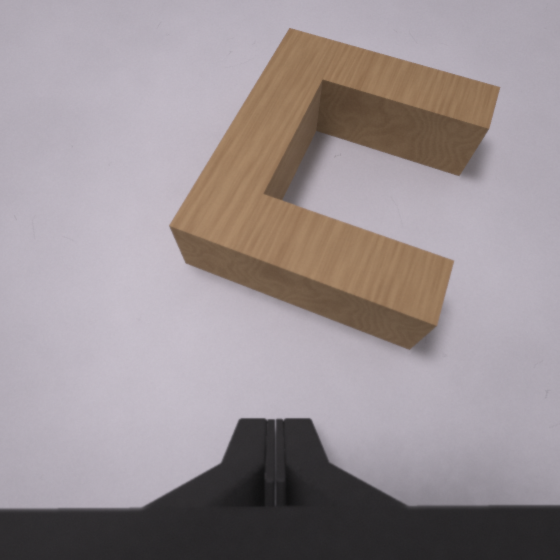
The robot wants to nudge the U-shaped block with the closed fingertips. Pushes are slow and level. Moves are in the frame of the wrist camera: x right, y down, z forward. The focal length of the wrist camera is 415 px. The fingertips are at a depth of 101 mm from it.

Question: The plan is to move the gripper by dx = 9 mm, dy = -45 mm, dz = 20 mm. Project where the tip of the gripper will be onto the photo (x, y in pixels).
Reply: [308, 260]

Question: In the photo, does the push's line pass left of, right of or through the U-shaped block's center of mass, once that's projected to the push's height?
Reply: Through it

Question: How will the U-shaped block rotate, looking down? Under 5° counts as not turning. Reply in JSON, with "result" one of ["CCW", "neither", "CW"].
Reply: {"result": "neither"}
